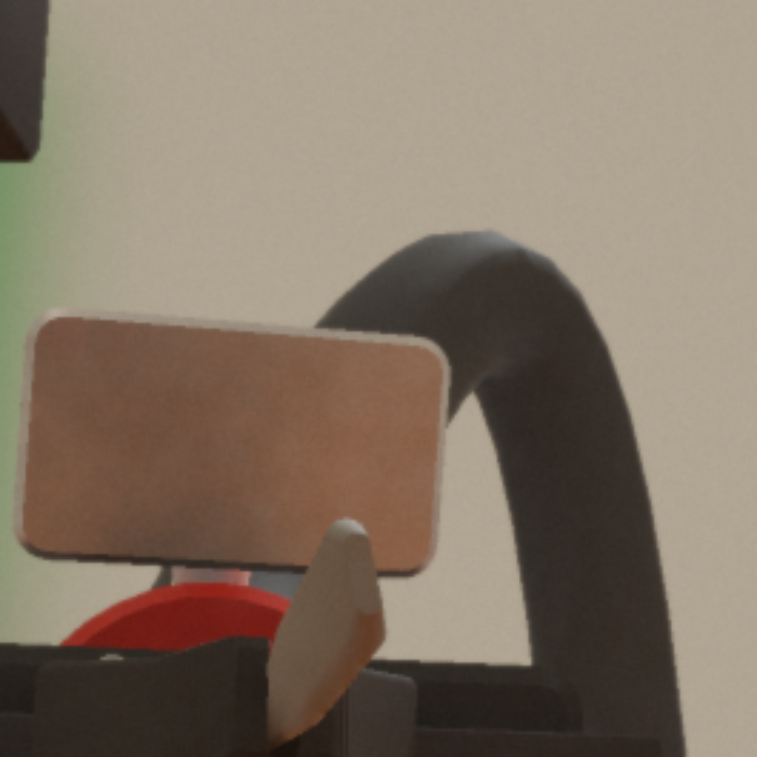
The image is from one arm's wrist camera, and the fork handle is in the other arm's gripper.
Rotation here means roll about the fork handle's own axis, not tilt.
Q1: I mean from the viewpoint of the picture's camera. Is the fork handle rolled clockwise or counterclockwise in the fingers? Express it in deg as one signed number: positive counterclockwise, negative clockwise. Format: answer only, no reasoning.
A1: 13
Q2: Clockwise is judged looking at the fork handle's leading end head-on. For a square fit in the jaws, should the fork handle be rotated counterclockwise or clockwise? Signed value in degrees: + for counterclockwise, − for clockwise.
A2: -13
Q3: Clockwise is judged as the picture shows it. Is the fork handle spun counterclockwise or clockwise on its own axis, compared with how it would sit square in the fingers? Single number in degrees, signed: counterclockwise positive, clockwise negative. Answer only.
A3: 13
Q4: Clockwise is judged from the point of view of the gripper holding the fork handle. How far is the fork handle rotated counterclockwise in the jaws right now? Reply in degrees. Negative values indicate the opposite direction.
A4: -13
